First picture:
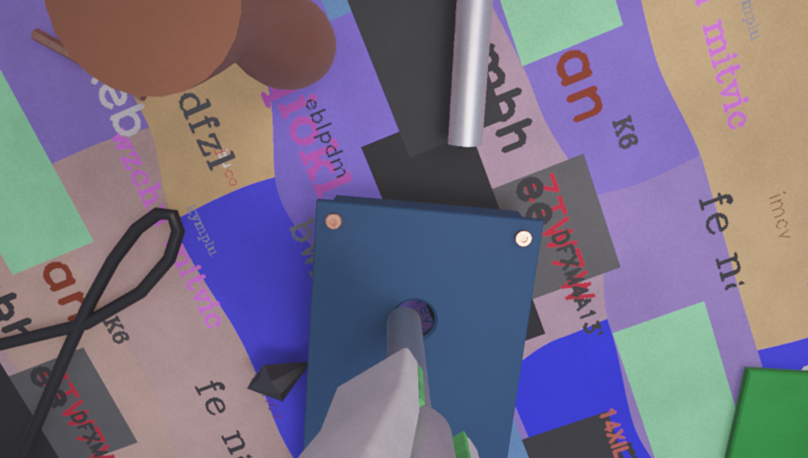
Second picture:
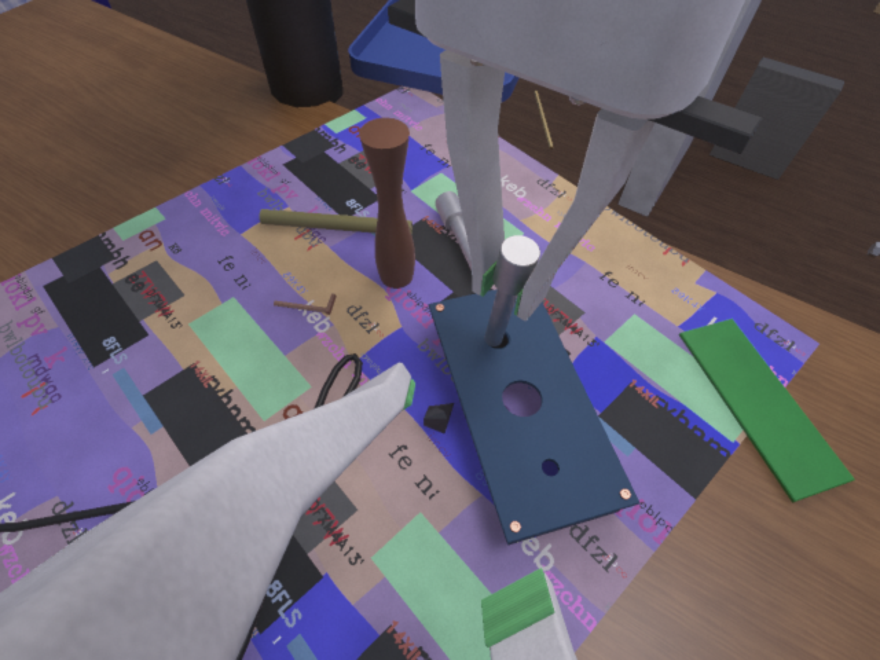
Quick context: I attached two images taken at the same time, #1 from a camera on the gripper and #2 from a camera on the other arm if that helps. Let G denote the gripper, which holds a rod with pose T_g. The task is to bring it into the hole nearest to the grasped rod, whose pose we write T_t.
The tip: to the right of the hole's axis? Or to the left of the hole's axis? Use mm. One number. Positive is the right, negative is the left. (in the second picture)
-2.8
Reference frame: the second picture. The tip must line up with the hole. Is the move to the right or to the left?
right
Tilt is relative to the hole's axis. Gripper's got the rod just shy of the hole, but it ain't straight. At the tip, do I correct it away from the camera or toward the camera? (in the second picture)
Toward
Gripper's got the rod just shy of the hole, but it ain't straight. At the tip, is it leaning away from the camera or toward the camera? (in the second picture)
Away
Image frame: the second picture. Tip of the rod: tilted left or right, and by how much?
Left by 3°
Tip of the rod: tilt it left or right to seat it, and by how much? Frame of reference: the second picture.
Right by 3°
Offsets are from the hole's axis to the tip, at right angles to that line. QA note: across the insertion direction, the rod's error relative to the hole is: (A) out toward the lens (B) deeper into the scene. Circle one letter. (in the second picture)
A
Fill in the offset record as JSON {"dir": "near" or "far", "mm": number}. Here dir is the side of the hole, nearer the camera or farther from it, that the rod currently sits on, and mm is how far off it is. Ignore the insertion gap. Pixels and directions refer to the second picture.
{"dir": "near", "mm": 1.7}
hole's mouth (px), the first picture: (414, 320)
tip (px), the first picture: (403, 322)
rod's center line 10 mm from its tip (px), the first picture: (404, 338)
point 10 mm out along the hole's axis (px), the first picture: (414, 333)
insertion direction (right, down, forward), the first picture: [0.02, -0.25, 0.97]
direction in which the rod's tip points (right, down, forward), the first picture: [-0.02, -0.30, 0.95]
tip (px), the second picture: (493, 338)
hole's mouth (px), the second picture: (498, 338)
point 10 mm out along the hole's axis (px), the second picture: (500, 328)
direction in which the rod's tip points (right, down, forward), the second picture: [-0.07, 0.52, 0.85]
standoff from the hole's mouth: 1.8 mm
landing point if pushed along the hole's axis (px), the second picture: (492, 340)
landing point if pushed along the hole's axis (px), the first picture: (403, 319)
